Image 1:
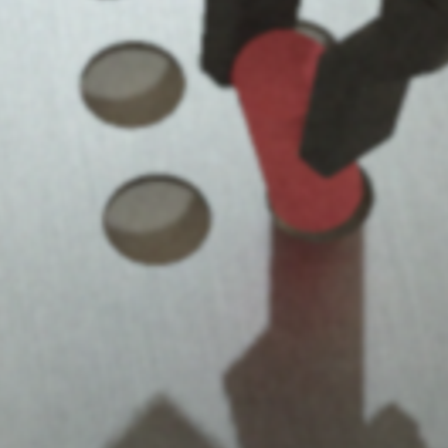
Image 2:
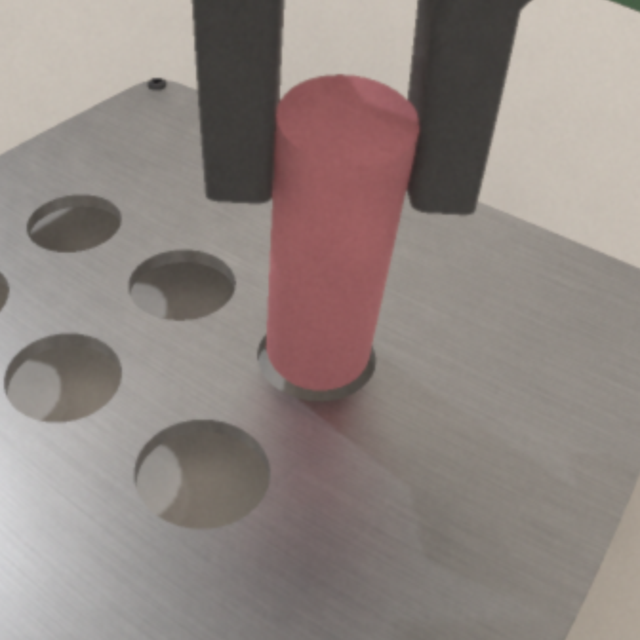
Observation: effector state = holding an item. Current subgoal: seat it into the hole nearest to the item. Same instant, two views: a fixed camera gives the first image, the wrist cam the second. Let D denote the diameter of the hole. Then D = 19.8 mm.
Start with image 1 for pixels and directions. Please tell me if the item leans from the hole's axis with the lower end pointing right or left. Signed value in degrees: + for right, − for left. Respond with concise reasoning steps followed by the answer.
Lower end at (315, 188)
30 mm back along its center line: (294, 118)
If it were straight, that would be at (316, 97)
The difference has a component of 21.1 px left
At about 5.79 px/mm, that's 21.1 / 5.79 = 3.6 mm
Its upper end leans asin(3.6 / 30) = 7° that way, so its lower end points right
So: +7
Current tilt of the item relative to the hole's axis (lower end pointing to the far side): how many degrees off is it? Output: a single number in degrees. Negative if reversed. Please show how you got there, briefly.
Lower end at (315, 188)
30 mm back along its center line: (294, 118)
If it were straight, that would be at (316, 97)
The difference has a component of 19.6 px to the near side
At about 4.81 px/mm, that's 19.6 / 4.81 = 4.1 mm
Its upper end leans asin(4.1 / 30) = 8° that way, so its lower end points to the far side
So: +8
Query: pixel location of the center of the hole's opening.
(319, 195)
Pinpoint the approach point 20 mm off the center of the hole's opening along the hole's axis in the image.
(320, 136)
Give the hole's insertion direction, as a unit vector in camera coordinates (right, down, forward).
[0.01, 0.57, 0.82]
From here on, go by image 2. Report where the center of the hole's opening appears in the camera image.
(316, 356)
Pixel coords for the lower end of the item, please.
(318, 345)
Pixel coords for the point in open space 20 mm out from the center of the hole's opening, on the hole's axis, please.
(325, 263)
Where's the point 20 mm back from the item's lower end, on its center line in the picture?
(328, 267)
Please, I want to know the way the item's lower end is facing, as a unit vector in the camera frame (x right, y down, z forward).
[-0.09, 0.69, 0.72]
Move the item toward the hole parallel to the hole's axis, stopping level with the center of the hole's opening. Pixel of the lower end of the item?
(316, 361)
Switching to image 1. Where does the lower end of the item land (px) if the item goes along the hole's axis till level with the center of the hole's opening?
(315, 199)
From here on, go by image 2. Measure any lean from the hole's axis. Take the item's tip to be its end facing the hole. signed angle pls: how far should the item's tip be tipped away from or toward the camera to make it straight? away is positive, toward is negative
-10°
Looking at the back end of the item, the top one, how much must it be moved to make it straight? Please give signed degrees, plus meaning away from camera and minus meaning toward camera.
+10°
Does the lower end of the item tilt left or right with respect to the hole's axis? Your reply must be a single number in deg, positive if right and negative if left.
-1
